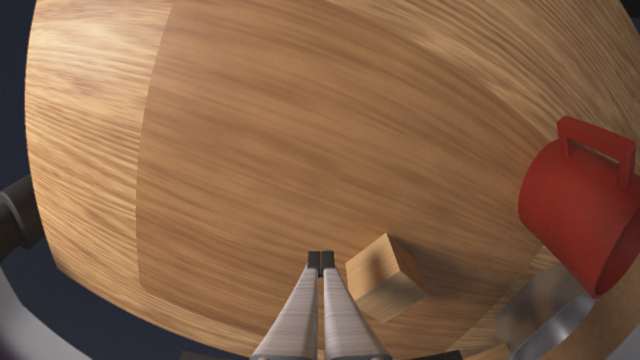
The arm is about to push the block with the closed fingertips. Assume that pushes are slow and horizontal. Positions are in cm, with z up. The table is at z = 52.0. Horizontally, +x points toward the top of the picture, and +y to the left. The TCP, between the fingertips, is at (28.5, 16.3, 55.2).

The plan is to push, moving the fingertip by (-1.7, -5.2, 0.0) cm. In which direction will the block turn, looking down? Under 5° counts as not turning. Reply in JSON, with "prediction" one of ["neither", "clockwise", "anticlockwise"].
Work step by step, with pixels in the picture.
The push goes from (320, 255) to (404, 273).
In the picture, it goes mostly right.
The center of mass is at (385, 278). Projected to the push's height, it's at (388, 291).
The push's line passes above the center of mass.
Pushing right, above the center of mass, turns it clockwise.
Answer: {"prediction": "clockwise"}

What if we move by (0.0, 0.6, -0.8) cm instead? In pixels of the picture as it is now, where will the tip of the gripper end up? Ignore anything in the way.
(311, 247)

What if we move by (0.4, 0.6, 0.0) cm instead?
(310, 251)

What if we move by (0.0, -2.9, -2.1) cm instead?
(366, 234)
